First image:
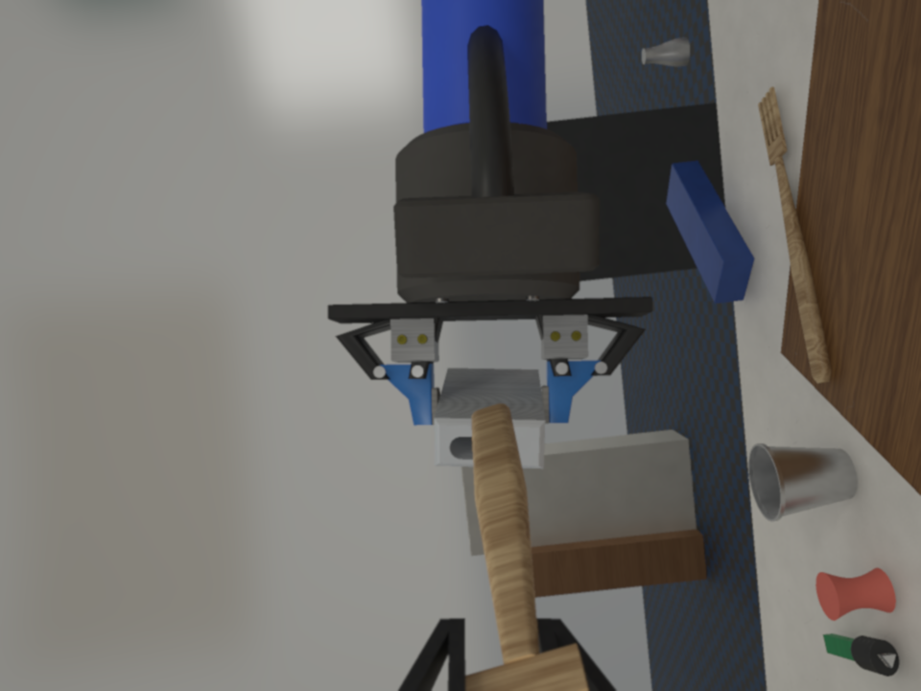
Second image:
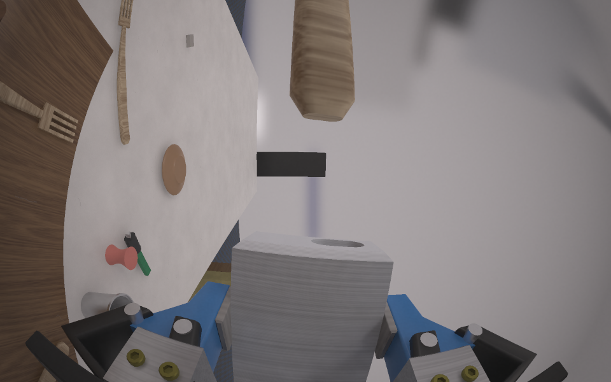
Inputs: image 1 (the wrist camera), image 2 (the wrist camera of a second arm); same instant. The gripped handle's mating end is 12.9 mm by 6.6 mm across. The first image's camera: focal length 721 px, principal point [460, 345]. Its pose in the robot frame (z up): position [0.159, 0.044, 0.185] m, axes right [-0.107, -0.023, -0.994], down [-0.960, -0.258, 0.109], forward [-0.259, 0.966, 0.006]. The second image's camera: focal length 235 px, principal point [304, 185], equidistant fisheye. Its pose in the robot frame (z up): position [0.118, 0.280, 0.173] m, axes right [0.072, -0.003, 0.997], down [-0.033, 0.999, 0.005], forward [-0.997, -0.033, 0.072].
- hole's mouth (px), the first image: [470, 448]
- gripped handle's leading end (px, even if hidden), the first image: [490, 412]
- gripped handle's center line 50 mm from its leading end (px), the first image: [498, 474]
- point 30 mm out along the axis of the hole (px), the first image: [465, 484]
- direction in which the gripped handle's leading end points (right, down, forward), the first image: [0.00, -0.23, 0.97]
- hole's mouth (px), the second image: [337, 242]
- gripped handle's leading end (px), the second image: [322, 117]
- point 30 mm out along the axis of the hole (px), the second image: [346, 140]
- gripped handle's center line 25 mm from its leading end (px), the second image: [322, 15]
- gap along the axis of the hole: 28 mm
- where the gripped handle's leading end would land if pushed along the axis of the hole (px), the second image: [309, 266]
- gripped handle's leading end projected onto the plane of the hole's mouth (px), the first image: [492, 384]

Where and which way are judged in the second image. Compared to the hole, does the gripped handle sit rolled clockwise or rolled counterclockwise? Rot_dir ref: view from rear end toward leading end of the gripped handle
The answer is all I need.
counterclockwise

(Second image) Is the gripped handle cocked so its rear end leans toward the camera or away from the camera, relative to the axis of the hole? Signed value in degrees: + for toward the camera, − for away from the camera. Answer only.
2

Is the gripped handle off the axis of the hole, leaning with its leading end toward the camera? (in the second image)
no

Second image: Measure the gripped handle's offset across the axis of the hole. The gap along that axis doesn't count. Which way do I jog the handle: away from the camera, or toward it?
away

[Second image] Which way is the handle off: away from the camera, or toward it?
toward

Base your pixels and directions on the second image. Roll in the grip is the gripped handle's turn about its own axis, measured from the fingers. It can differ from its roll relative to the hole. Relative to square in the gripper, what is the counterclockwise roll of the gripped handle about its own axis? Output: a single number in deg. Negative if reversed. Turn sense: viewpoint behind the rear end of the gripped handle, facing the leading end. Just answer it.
18

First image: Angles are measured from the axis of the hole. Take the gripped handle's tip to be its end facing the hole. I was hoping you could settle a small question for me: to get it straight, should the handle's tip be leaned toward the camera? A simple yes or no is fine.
Yes

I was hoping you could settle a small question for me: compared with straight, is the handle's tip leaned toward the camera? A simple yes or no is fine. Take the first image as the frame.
No
